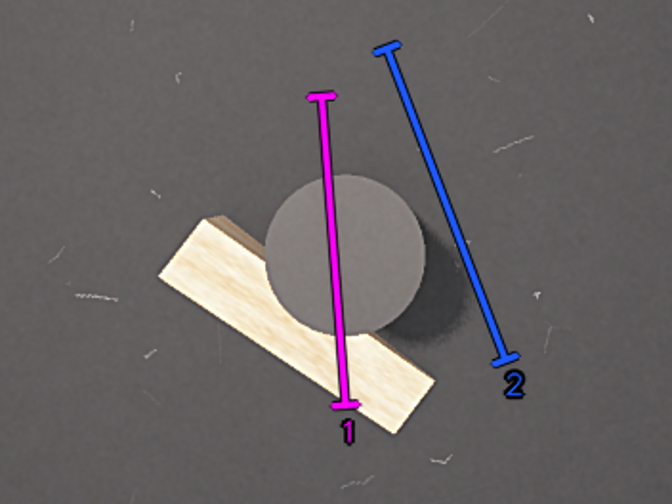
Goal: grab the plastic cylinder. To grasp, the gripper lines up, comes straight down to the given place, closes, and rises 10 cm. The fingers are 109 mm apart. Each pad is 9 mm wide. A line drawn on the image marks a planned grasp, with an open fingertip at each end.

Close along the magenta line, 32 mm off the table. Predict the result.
It's held firmly, and lifts cleanly.
